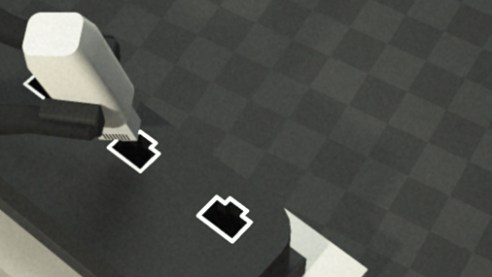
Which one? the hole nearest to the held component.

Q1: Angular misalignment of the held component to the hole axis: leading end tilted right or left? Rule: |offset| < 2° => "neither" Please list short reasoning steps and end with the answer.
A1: Leading end at [120, 130]
30 mm back along its center line: [82, 76]
If it were straight, that would be at [104, 65]
The difference has a component of 23.4 px left
At about 3.88 px/mm, that's 23.4 / 3.88 = 6.0 mm
Its tail end leans asin(6.0 / 30) = 12° that way, so its leading end points right
So: right
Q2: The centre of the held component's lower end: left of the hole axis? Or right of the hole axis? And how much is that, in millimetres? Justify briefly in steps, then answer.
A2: Leading end at [120, 130], hole at [133, 150]
Gap along the axis ≈ 12.7 mm
Pushed straight in, it lands at [126, 153]
Its miss has a component of 7.7 px left
Scale that way ≈ 3.32 px/mm
Offset = 7.7 / 3.32 = 2.3 mm
So: left, 2.3 mm
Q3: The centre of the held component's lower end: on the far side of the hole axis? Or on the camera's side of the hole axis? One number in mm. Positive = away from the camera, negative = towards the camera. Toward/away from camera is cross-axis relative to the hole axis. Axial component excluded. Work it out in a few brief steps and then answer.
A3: Leading end at [120, 130], hole at [133, 150]
Gap along the axis ≈ 12.7 mm
Pushed straight in, it lands at [126, 153]
Its miss has a component of 1.3 px towards the camera
Scale that way ≈ 2.8 px/mm
Offset = 1.3 / 2.8 = 0.5 mm
So: -0.5
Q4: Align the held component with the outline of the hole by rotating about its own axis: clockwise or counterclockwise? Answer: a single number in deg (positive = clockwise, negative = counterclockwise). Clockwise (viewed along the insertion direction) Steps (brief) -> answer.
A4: Across its leading end, its midline runs from [101, 129] to [139, 130]
Matched to the hole, that would run from [106, 120] to [134, 140]
So it's rolled about 33° counterclockwise
So: 33
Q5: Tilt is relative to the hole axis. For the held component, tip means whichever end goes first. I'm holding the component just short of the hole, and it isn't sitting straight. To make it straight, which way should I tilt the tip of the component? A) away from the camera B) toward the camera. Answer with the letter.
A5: B
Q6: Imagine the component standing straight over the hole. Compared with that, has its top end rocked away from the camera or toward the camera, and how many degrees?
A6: Toward the camera, 3 degrees.
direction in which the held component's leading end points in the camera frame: [0.17, 0.33, 0.93]
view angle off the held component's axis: 34°
